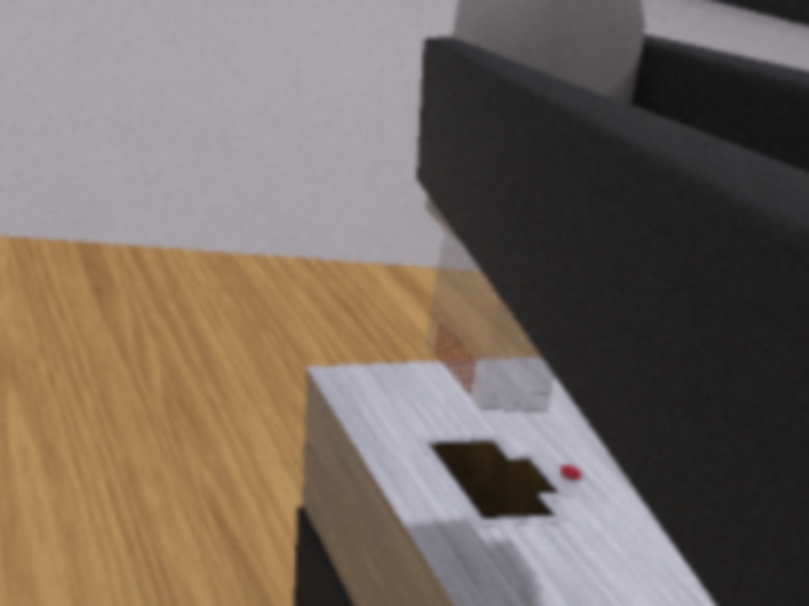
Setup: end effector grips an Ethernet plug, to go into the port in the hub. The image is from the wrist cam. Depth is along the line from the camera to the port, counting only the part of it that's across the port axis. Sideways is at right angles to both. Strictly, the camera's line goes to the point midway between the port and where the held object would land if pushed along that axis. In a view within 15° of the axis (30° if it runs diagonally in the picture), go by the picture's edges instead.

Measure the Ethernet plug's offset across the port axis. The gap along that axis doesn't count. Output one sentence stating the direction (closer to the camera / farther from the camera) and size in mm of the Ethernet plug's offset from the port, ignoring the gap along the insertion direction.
The Ethernet plug is 3.7 mm closer to the camera.
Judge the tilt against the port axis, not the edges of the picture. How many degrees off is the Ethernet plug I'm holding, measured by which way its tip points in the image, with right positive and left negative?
-5°
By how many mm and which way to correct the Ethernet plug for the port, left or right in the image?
1.0 mm right
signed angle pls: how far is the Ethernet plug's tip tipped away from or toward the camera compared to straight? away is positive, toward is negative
-5°
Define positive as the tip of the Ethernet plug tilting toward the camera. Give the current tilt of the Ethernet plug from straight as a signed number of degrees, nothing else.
5
